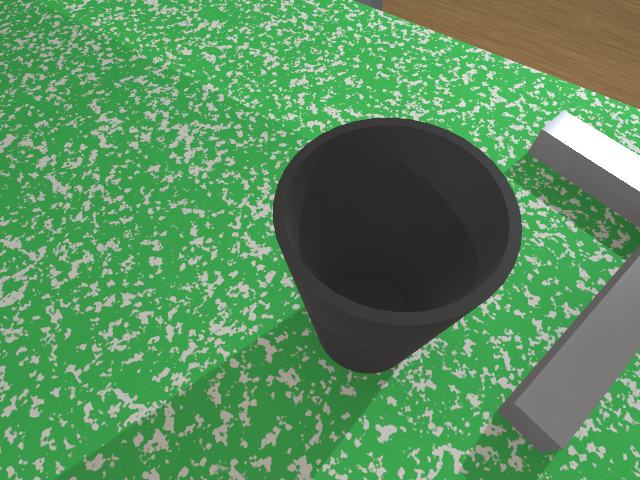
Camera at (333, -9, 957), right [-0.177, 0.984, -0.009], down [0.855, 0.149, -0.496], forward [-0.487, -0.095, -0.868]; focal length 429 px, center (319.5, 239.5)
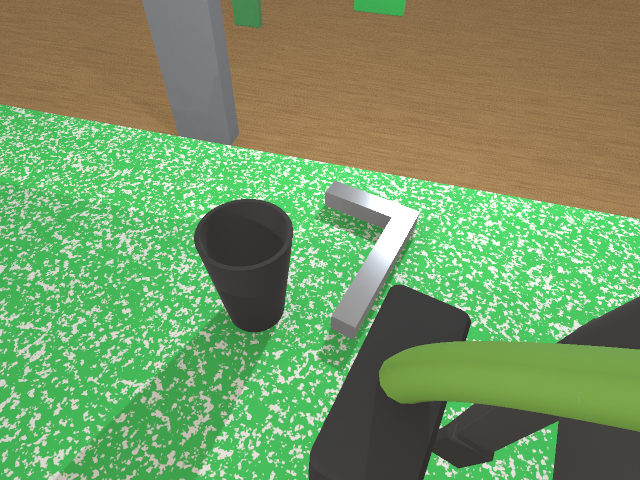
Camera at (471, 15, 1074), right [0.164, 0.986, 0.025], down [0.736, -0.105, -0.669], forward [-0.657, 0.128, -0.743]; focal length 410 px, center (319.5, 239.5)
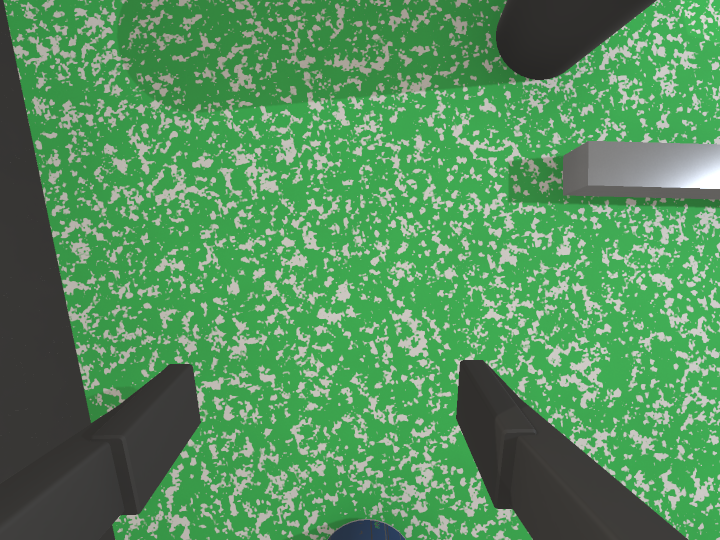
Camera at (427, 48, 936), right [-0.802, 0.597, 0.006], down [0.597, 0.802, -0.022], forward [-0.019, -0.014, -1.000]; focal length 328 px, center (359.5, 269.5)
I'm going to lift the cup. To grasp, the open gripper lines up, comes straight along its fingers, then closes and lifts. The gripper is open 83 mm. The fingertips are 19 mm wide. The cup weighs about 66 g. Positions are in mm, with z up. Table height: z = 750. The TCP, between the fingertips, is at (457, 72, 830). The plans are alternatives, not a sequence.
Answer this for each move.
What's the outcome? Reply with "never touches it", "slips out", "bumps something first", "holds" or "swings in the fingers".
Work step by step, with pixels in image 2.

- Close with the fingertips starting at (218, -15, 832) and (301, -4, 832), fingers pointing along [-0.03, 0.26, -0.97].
Open fingertips: (227, 214) and (245, 294)
Their height above the table: 82 mm
Way in: clear.
The fingers overlap it by 24 mm from their tips.
Width at the pads: 69 mm
Once gripped, the pads press on it about 10° from head-on.
Weight: about 66 g
Center of mass: (251, 275)
The pads can hold that.
Answer: holds

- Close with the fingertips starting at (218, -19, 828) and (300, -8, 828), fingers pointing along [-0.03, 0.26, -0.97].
Open fingertips: (223, 217) and (239, 296)
Their height above the table: 78 mm
Way in: clear.
The fingers overlap it by 28 mm from their tips.
Width at the pads: 68 mm
Once gripped, the pads press on it about 10° from head-on.
Weight: about 66 g
Center of mass: (251, 275)
The pads can hold that.
Answer: holds

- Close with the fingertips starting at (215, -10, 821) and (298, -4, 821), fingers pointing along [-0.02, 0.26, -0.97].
Open fingertips: (234, 219) and (246, 299)
Their height above the table: 71 mm
Way in: clear.
The fingers overlap it by 35 mm from their tips.
Width at the pads: 69 mm
Once gripped, the pads press on it about 10° from head-on.
Weight: about 66 g
Center of mass: (251, 275)
The pads can hold that.
Answer: holds

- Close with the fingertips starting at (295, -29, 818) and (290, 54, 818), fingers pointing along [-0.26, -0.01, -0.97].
Open fingertips: (211, 301) and (322, 283)
Their height above the table: 68 mm
Way in: clear.
The fingers overlap it by 34 mm from their tips.
They meet a corner or a slope.
That's too steep for friction to hold.
Answer: slips out

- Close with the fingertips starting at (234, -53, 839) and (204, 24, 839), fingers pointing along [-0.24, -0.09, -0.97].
Open fingertips: (176, 226) and (272, 191)
Their height above the table: 89 mm
Way in: clear.
The fingers overlap it by 16 mm from their tips.
They meet a corner or a slope.
That's too steep for friction to hold.
Answer: slips out

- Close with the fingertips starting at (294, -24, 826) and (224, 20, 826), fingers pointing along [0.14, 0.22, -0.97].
Open fingertips: (217, 294) and (270, 219)
Their height above the table: 76 mm
Way in: clear.
The fingers overlap it by 30 mm from their tips.
Width at the pads: 71 mm
Once gripped, the pads press on it head-on.
Weight: about 66 g
Center of mass: (251, 275)
The pads can hold that.
Answer: holds

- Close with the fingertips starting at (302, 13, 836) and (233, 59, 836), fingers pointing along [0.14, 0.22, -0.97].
Open fingertips: (269, 289) and (318, 214)
Their height above the table: 86 mm
Way in: a finger hits the cup at (246, 270).
Answer: bumps something first

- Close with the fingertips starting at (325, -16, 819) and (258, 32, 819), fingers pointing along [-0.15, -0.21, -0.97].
Open fingertips: (230, 336) and (289, 254)
Their height above the table: 69 mm
Way in: a finger hits the cup at (292, 226).
Answer: bumps something first
